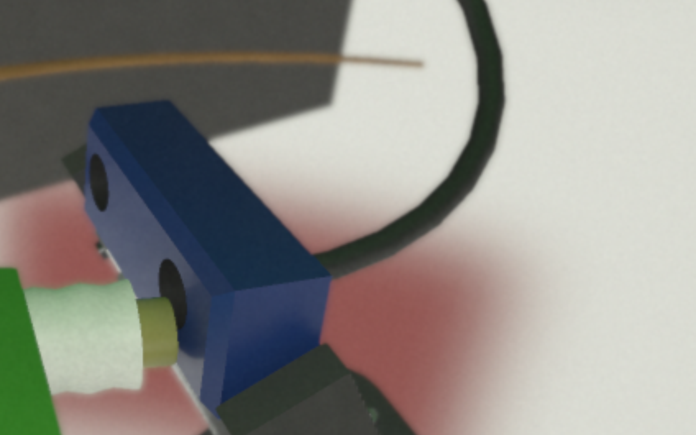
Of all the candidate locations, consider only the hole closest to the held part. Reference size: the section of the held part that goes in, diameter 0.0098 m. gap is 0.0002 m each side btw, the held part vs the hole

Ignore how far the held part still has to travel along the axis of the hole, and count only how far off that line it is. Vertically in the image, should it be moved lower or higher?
Higher

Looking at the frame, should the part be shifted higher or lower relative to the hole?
Higher

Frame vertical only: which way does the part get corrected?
Toward the top

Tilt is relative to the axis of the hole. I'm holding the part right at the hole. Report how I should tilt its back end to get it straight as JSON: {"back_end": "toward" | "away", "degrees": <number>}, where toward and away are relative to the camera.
{"back_end": "toward", "degrees": 10}

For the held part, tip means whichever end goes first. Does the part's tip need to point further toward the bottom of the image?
No

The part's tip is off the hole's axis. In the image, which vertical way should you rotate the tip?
Up
